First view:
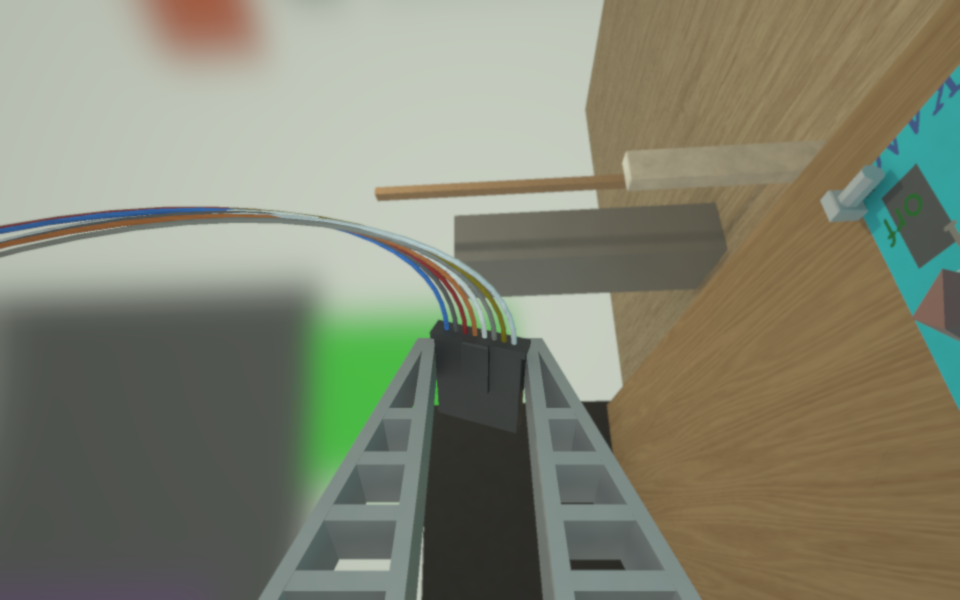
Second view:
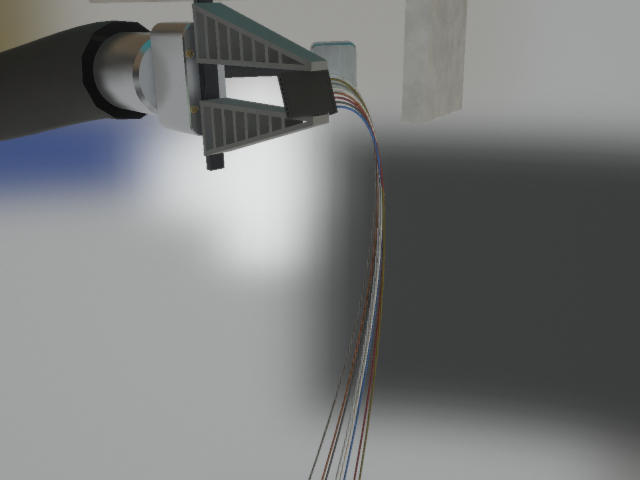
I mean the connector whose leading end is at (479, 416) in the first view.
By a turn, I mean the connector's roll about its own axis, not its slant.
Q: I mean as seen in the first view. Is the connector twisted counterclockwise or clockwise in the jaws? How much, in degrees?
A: 19 degrees clockwise

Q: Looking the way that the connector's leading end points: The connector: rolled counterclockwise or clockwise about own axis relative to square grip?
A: Clockwise

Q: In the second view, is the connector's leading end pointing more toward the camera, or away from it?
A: Toward

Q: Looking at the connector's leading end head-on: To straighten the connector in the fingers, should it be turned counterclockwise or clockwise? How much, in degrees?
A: 19 degrees clockwise

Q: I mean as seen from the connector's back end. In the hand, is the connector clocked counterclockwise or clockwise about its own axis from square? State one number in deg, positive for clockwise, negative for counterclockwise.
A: 19
